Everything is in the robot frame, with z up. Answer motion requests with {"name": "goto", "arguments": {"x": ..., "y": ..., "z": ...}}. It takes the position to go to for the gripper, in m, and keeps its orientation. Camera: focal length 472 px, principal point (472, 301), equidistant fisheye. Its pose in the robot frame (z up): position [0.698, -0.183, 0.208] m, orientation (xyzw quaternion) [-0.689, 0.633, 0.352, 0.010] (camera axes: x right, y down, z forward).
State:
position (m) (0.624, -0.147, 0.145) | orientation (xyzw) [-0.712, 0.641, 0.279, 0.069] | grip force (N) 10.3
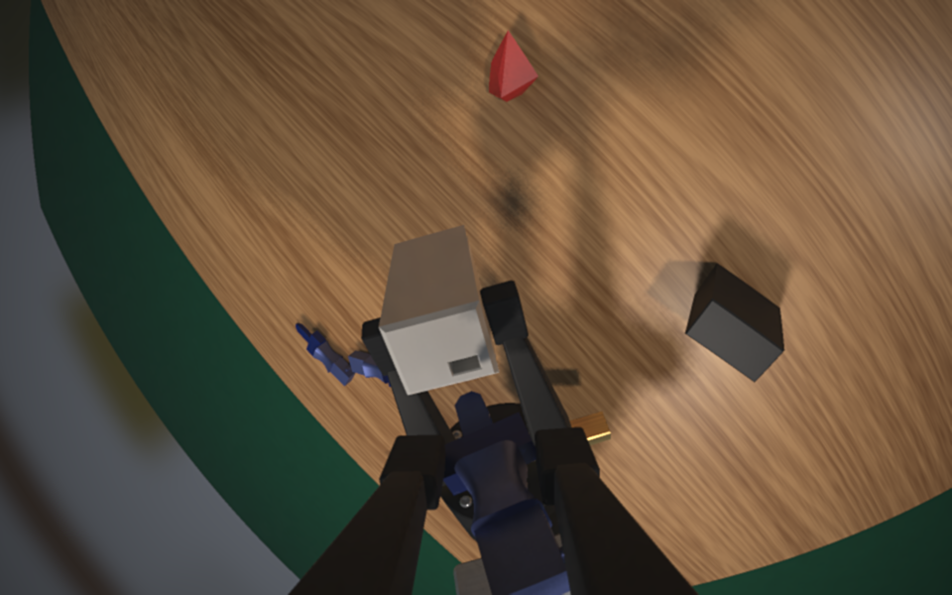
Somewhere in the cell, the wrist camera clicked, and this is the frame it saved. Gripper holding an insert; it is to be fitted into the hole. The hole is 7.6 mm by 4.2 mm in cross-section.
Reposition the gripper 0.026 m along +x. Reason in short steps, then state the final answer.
Now at (0.624, -0.147, 0.145)
Move by (0.026, 0.000, 0.000)
x: 0.624 + 0.026 = 0.650
y: -0.147 + 0.000 = -0.147
z: 0.145 + 0.000 = 0.145
Final answer: {"name": "goto", "arguments": {"x": 0.650, "y": -0.147, "z": 0.145}}

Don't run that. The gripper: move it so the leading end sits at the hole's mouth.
{"name": "goto", "arguments": {"x": 0.628, "y": -0.143, "z": 0.139}}
